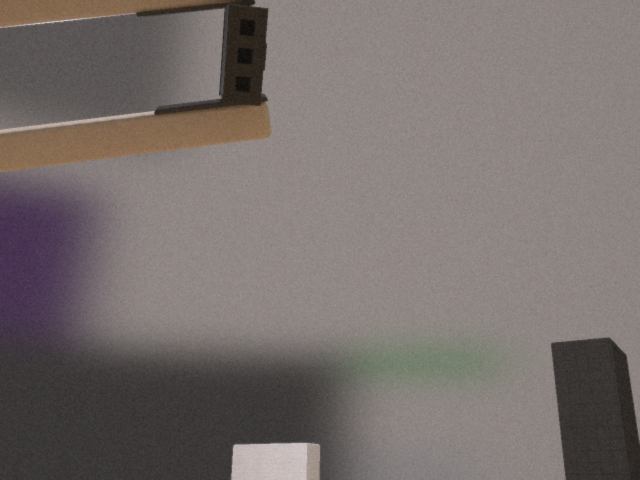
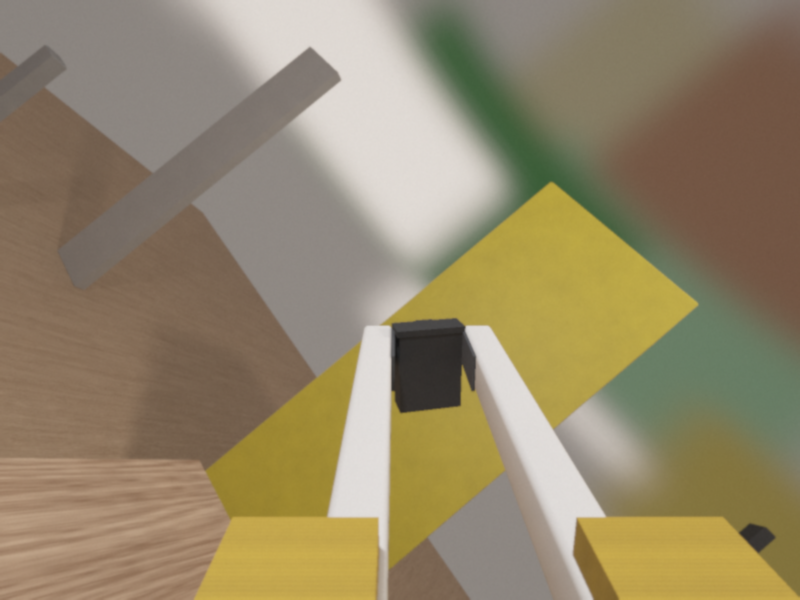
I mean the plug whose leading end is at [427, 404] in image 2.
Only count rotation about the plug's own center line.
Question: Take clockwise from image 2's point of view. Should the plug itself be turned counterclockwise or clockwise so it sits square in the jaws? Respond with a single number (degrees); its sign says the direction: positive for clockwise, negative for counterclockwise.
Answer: 12

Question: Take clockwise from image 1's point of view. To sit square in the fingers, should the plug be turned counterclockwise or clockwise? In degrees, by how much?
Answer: Counterclockwise, 12 degrees

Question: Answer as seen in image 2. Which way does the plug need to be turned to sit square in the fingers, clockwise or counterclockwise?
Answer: Clockwise

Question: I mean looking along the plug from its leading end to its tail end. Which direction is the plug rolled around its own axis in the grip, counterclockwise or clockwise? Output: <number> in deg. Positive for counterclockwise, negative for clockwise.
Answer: -12
